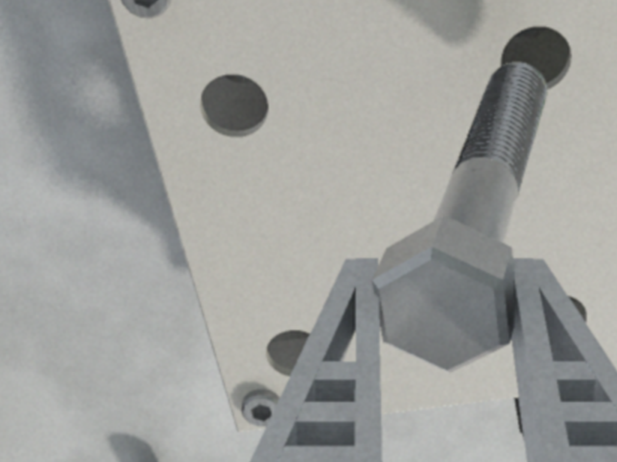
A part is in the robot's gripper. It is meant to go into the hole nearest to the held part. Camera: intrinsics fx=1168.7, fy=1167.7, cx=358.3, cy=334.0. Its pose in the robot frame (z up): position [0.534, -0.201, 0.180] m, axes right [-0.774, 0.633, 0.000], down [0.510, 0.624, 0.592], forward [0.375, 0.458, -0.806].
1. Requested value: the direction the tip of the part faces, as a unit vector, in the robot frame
[-0.19, 0.16, -0.97]
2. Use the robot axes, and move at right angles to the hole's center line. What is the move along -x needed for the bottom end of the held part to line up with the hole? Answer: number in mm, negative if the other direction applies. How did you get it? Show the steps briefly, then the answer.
Move right ≈ 3.3 mm, along [-0.94, 0.34, 0.00]
Move to the far side ≈ 0.0 mm, along [0.34, 0.94, 0.00]
x: 3.3 × -0.94 + 0.0 × 0.34 = -3.1 mm
Final answer: 3.1
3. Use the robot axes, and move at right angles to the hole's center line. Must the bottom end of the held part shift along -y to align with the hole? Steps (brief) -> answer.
Move right ≈ 3.3 mm, along [-0.94, 0.34, 0.00]
Move to the far side ≈ 0.0 mm, along [0.34, 0.94, 0.00]
y: 3.3 × 0.34 + 0.0 × 0.94 = 1.1 mm
Final answer: No
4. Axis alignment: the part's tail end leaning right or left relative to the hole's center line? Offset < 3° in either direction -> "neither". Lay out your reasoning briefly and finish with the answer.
Tip at [517, 89]
50 mm back along its center line: [444, 300]
If it were straight, that would be at [575, 312]
The difference has a component of 121.5 px left
At about 10.55 px/mm, that's 121.5 / 10.55 = 11.5 mm
Its tail end leans asin(11.5 / 50) = 13° that way, so its tip points right
Final answer: Left
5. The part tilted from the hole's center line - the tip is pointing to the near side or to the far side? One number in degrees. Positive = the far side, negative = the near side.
5
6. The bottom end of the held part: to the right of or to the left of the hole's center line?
Left
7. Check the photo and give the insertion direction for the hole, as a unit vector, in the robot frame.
[0.00, 0.00, -1.00]
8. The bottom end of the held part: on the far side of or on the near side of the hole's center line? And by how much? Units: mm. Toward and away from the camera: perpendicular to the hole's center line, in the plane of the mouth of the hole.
0.0 mm
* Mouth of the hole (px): [536, 59]
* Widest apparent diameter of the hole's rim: 72 px
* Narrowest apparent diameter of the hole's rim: 65 px
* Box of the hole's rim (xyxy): [500, 26, 571, 92]
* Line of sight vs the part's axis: 25°
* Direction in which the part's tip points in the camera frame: [0.25, -0.57, 0.78]
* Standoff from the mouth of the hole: 6.9 mm
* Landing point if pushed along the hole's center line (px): [511, 67]
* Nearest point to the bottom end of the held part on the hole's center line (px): [542, 81]
